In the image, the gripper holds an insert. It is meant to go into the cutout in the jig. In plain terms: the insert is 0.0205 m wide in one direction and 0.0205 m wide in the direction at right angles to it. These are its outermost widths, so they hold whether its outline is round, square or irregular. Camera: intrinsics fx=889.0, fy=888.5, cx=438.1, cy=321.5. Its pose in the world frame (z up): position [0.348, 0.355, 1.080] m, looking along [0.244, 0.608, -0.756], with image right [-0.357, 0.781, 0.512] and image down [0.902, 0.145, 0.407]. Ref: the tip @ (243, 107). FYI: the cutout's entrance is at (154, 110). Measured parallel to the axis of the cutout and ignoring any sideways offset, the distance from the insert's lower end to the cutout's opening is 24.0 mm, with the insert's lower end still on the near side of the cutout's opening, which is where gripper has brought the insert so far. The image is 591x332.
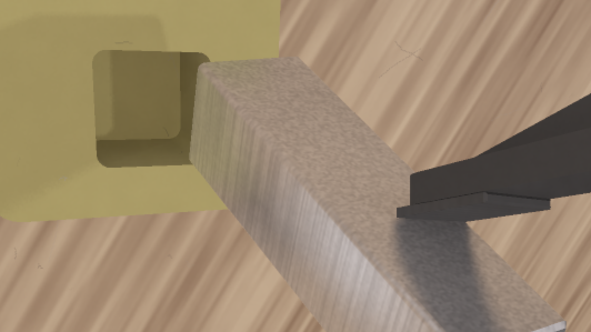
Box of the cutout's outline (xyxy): [91, 49, 211, 168]
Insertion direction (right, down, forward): [-0.51, -0.41, 0.76]
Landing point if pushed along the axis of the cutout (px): (202, 81)
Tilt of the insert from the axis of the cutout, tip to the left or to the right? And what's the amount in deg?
Left, 7°
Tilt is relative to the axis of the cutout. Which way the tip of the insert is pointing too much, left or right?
It points too much to the left.
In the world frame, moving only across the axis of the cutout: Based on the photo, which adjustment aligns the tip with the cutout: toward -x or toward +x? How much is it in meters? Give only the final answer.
+x, 0.009 m
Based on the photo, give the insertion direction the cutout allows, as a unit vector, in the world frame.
[0.00, 0.00, -1.00]
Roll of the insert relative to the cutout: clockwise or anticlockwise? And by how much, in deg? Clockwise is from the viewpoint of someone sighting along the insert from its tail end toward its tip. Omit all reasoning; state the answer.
Anticlockwise, 2°
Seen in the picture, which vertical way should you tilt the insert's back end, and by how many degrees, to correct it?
Up, 19°
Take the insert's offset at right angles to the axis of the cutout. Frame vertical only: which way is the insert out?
Toward the top
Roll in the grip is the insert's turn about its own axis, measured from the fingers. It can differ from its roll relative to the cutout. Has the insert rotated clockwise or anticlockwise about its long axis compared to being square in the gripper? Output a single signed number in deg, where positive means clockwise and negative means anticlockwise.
-18
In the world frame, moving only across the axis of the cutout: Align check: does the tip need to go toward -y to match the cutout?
Yes
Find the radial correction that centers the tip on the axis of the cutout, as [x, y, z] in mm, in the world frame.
[8.5, -7.8, 0.0]
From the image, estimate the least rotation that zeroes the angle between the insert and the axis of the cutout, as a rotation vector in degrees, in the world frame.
[14, -15, 0]
